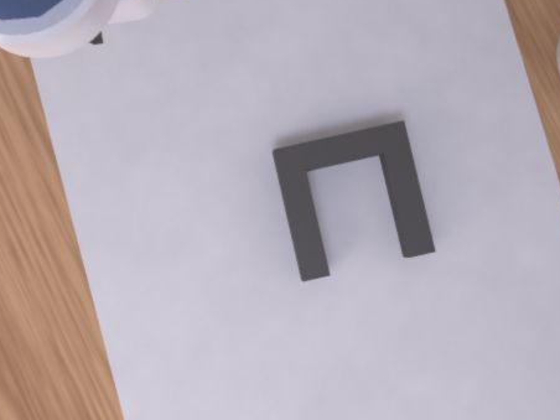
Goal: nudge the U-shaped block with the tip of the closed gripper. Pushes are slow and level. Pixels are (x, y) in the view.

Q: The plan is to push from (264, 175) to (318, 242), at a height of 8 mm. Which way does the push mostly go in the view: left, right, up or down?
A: down

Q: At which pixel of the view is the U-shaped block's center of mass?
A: (349, 189)

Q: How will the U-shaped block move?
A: It slides, and turns counterclockwise by about 15° (seen from above).
